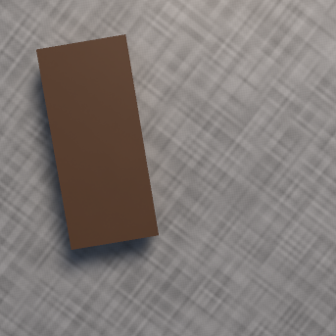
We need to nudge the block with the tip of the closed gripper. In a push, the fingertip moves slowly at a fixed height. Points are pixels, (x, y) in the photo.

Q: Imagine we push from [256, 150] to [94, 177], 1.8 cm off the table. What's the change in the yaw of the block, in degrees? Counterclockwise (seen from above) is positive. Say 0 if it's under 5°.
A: -31
